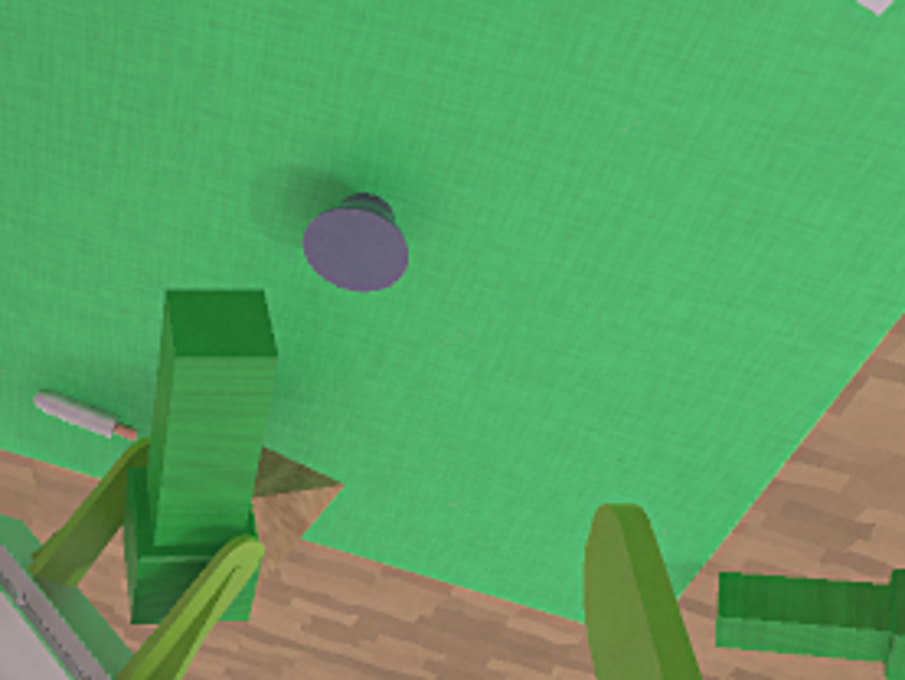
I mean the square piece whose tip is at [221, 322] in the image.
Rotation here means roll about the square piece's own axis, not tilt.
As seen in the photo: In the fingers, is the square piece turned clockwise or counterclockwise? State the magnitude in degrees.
28.7° clockwise
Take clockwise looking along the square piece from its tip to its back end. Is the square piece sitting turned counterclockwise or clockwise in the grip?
clockwise
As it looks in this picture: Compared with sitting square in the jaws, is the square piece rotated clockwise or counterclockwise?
clockwise
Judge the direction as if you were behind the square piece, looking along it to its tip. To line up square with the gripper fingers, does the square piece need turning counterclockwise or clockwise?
clockwise
